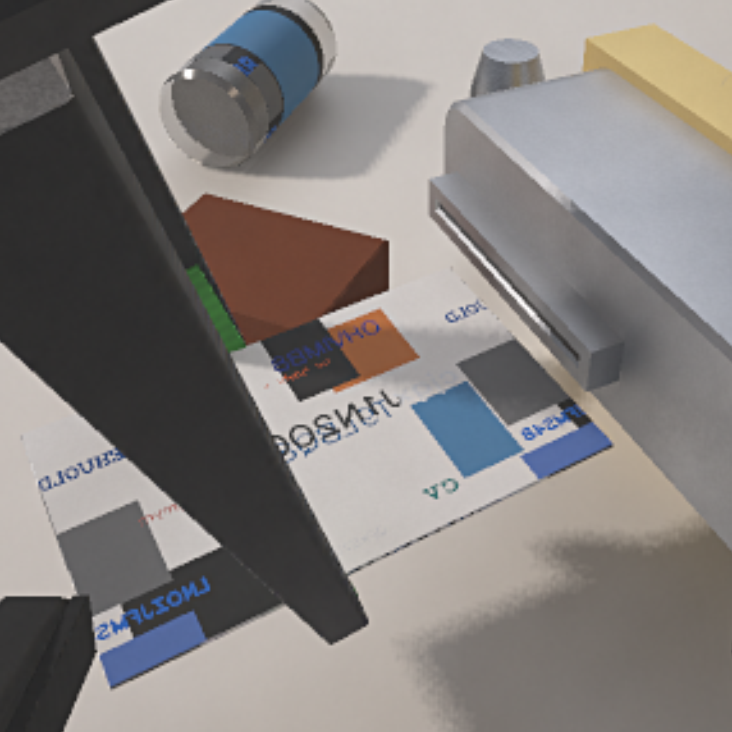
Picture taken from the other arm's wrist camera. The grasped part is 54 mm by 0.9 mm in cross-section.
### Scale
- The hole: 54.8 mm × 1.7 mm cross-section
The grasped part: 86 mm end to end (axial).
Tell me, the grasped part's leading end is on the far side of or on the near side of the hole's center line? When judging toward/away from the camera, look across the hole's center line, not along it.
Near side

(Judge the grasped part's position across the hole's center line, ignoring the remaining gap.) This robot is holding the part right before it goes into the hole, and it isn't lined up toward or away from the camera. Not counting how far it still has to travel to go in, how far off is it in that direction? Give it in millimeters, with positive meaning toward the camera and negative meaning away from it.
+9.0 mm

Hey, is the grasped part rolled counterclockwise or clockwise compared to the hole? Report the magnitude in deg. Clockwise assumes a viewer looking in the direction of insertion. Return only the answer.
2 degrees clockwise

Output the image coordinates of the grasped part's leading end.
(524, 348)

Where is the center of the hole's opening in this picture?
(500, 275)

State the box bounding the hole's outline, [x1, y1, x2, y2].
[438, 203, 575, 361]

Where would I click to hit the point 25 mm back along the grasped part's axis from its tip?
(404, 400)

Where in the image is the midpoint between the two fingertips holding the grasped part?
(282, 473)

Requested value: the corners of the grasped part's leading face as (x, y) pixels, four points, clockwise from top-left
(453, 270), (608, 437), (608, 441), (453, 273)

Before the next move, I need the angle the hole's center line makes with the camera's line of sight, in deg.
65

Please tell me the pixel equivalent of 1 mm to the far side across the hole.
2.2

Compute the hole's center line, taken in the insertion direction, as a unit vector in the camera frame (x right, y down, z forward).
[0.90, -0.27, 0.34]

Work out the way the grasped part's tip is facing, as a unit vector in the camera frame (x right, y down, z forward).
[0.88, -0.35, 0.33]

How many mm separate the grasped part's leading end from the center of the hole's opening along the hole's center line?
3.8 mm

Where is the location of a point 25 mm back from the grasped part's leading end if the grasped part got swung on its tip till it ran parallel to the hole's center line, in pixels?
(400, 388)

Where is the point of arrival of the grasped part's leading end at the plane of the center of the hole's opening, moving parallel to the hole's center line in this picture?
(542, 342)

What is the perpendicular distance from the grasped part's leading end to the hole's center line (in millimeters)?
17.0

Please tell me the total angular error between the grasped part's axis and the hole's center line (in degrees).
5
